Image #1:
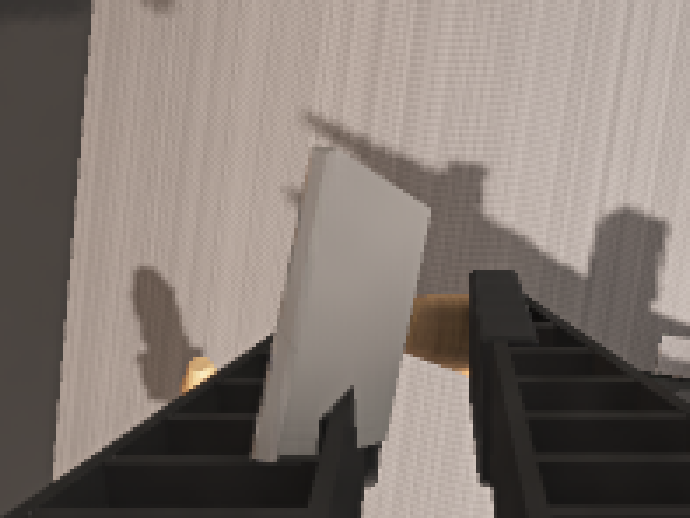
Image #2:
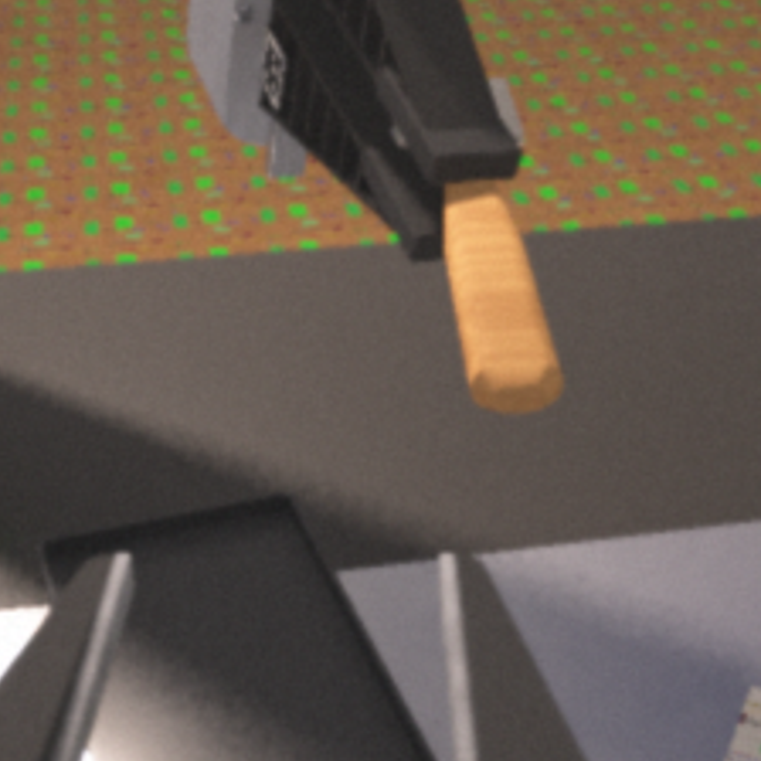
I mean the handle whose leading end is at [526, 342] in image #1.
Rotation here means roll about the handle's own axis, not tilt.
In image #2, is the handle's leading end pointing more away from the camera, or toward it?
toward
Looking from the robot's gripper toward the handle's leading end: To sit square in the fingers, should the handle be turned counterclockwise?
yes
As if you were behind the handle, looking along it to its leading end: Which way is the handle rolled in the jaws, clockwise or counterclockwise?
clockwise
